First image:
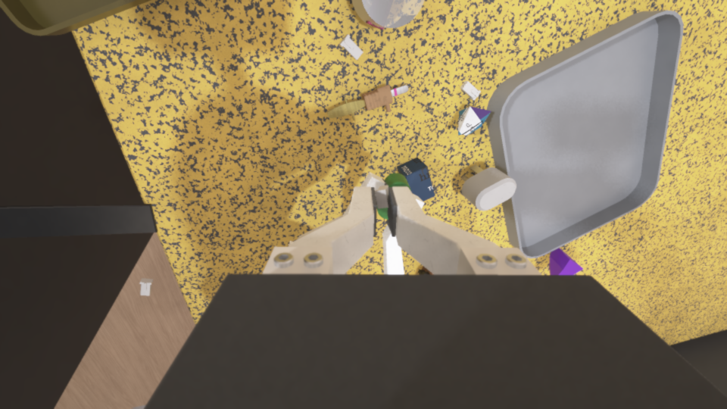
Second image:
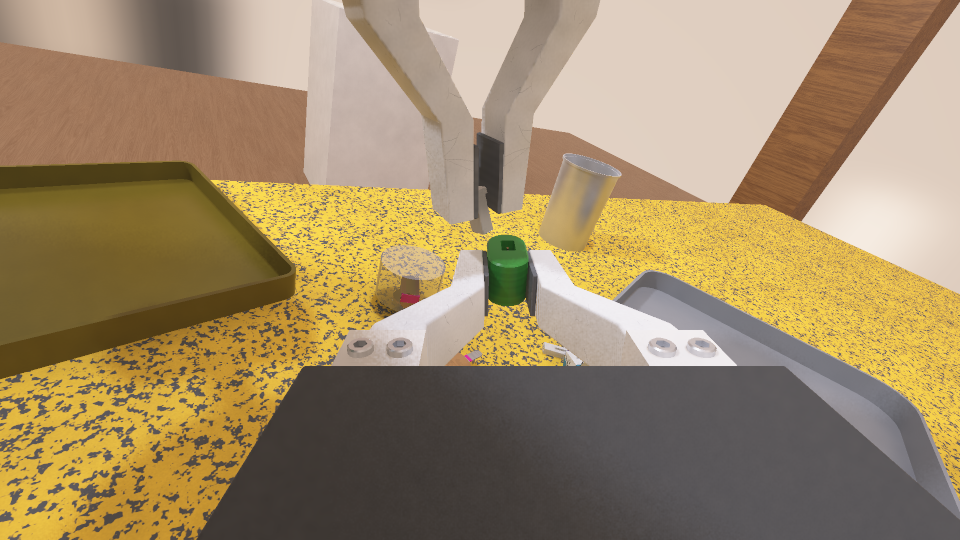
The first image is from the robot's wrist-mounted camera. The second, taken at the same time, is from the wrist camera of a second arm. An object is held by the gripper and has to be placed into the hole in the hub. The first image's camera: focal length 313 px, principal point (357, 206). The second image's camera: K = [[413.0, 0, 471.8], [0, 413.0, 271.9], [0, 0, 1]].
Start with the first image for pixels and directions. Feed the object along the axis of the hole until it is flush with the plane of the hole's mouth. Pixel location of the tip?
(384, 188)

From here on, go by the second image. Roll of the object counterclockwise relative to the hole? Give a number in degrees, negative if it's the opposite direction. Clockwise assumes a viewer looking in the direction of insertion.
39

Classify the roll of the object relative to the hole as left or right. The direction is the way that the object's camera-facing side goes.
Right

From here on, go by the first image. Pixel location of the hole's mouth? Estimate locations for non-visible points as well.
(397, 198)

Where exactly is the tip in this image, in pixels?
(385, 192)

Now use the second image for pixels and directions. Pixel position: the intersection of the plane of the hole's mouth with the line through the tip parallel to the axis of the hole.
(482, 243)

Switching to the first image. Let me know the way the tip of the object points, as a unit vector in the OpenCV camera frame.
[0.18, -0.26, 0.95]

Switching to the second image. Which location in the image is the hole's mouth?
(508, 245)

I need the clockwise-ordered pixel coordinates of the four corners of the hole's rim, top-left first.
(500, 240), (514, 240), (516, 250), (501, 250)

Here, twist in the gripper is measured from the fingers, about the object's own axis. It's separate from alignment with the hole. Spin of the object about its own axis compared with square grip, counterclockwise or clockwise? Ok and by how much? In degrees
11 degrees counterclockwise

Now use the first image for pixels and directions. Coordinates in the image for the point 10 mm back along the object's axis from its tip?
(382, 196)

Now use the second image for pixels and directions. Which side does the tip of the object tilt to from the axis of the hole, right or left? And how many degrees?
14 degrees right

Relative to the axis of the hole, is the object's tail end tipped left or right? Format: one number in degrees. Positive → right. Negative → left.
-14

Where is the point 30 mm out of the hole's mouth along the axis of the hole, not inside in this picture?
(512, 159)

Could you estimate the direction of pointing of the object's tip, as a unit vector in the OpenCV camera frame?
[0.24, 0.85, 0.47]

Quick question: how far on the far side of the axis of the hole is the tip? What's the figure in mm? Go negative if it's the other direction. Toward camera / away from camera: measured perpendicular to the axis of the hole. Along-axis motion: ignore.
1

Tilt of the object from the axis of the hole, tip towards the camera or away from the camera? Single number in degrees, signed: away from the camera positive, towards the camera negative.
-2

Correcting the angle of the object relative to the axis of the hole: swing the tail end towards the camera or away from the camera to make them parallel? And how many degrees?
2 degrees towards

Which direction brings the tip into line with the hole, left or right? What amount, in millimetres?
9 mm right

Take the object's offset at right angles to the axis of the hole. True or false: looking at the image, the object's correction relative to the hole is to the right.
True

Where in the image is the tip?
(482, 230)

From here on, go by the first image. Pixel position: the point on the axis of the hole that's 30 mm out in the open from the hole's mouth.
(405, 224)

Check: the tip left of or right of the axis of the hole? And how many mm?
5 mm left

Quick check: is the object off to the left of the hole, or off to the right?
It's off to the left.
